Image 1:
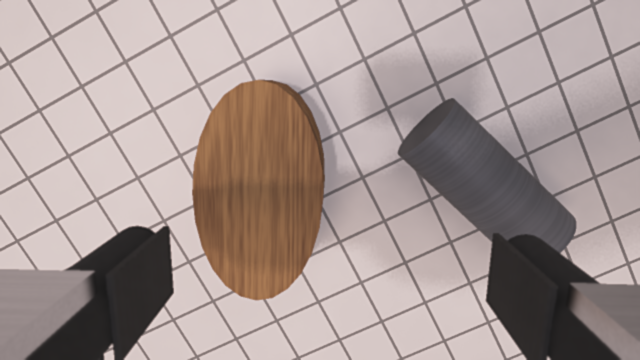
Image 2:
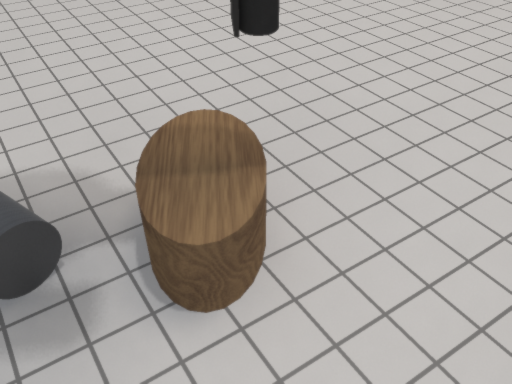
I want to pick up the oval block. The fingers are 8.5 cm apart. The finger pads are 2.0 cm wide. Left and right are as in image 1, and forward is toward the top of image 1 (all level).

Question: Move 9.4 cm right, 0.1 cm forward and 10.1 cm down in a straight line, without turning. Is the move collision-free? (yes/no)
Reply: no
